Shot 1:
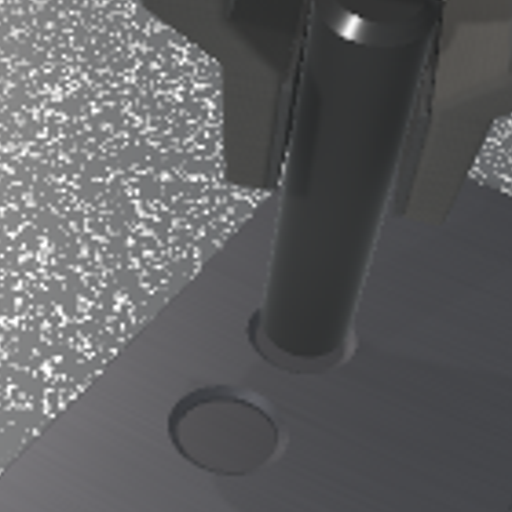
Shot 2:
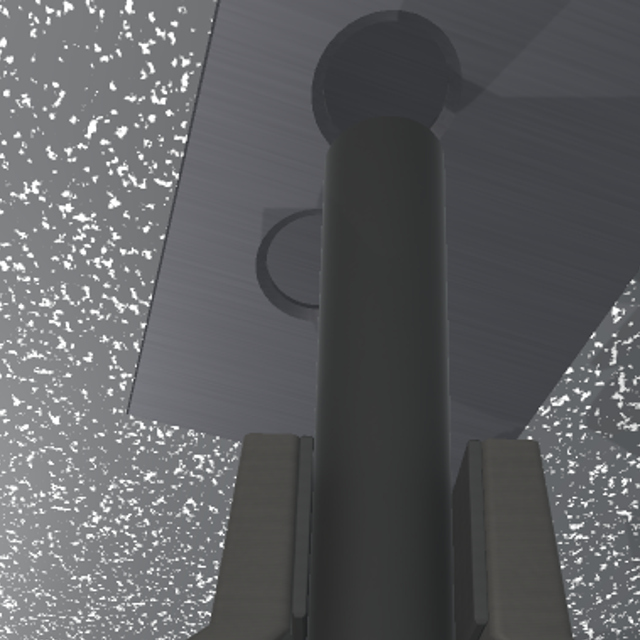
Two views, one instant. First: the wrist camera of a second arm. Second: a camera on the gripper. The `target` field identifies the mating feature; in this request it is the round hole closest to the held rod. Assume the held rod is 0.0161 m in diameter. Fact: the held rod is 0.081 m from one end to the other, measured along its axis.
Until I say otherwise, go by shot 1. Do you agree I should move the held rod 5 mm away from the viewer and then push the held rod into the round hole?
No. Tilt the held rod's back end 16.0° away from the viewer, pivoting on its tip. Then make that move, and push it straight in.
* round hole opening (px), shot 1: (302, 334)
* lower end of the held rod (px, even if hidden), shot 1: (304, 323)
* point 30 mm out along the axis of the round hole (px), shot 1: (330, 209)
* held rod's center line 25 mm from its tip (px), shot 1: (323, 245)
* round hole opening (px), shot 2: (385, 93)
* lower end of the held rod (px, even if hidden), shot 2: (383, 155)
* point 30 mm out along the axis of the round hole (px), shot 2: (391, 214)
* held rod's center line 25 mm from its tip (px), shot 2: (382, 306)
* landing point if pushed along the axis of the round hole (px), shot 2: (382, 128)
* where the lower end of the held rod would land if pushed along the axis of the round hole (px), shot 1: (298, 352)

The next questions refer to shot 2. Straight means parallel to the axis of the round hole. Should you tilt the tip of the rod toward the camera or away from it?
away

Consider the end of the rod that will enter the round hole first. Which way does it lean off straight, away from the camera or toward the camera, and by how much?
Toward the camera, 15.8°
